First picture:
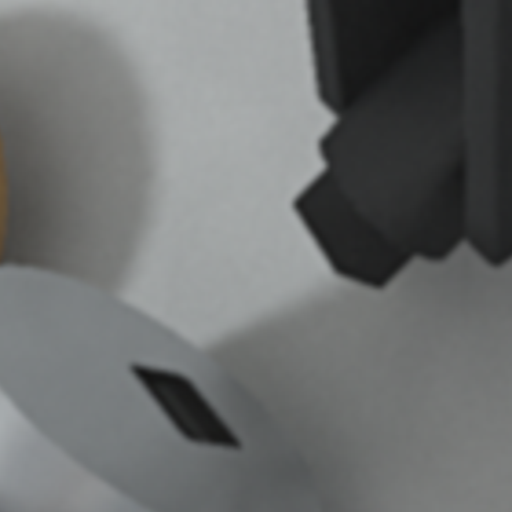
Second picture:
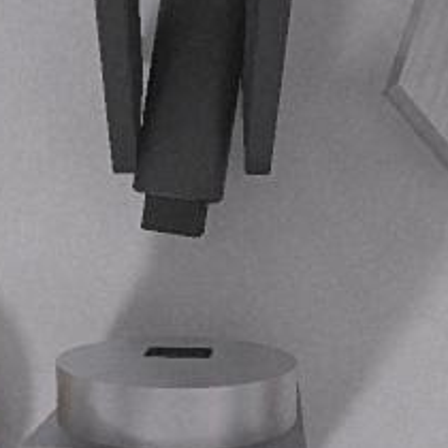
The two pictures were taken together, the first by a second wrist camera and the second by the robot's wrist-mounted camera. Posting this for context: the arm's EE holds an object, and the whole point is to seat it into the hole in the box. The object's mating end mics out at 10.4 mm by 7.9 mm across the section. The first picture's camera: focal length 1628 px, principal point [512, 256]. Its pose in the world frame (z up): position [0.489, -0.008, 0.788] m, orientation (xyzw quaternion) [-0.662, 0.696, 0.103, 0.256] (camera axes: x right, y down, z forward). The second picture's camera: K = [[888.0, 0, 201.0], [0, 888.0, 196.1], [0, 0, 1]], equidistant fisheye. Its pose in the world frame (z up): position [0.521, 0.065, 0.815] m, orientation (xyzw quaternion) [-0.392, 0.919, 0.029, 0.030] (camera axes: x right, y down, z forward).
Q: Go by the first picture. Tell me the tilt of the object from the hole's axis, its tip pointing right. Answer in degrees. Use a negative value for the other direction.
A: -6
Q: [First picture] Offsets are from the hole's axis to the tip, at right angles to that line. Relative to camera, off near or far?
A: Far
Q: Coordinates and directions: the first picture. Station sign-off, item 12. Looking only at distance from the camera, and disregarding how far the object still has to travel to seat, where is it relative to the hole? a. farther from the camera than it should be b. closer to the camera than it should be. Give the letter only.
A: a
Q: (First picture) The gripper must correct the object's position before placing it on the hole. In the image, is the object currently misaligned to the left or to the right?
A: To the right
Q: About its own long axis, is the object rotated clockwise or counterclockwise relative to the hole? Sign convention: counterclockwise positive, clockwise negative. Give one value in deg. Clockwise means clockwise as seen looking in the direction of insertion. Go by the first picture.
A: -3
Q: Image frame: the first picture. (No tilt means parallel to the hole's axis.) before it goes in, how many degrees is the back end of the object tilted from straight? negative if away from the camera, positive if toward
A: +5°
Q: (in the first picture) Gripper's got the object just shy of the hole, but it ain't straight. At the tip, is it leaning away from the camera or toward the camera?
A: Away
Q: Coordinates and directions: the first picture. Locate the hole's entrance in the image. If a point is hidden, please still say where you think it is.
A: [185, 406]
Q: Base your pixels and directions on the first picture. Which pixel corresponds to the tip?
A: [335, 247]
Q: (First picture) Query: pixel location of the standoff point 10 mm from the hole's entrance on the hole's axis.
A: [246, 328]
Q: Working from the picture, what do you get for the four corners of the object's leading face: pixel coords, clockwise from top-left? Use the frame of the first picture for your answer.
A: [287, 201], [336, 220], [383, 293], [335, 276]
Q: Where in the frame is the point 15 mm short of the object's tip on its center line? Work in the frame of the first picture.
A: [439, 141]
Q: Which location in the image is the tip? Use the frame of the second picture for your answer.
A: [172, 232]
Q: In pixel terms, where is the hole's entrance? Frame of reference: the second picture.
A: [178, 352]
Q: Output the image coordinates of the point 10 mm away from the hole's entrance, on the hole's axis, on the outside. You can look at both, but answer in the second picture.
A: [179, 294]
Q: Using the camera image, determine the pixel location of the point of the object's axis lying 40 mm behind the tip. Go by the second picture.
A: [205, 7]
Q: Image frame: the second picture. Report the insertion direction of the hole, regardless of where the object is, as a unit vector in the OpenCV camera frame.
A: [-0.01, 1.00, 0.03]
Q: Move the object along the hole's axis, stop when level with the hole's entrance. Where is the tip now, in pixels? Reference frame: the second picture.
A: [172, 345]
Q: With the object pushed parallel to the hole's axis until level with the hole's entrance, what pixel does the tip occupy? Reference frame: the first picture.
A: [216, 401]
